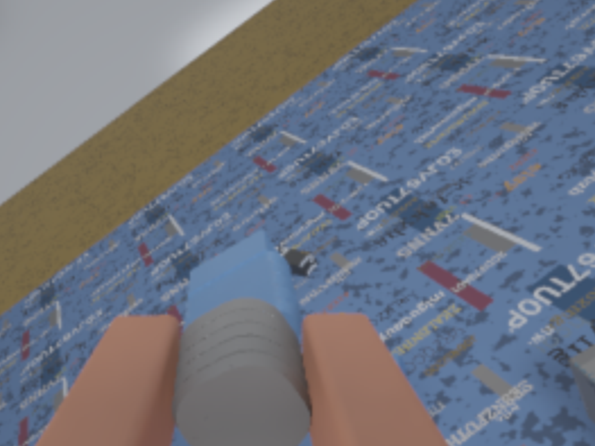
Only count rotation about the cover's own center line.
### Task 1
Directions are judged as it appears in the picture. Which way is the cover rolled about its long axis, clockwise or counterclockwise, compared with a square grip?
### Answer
Counterclockwise
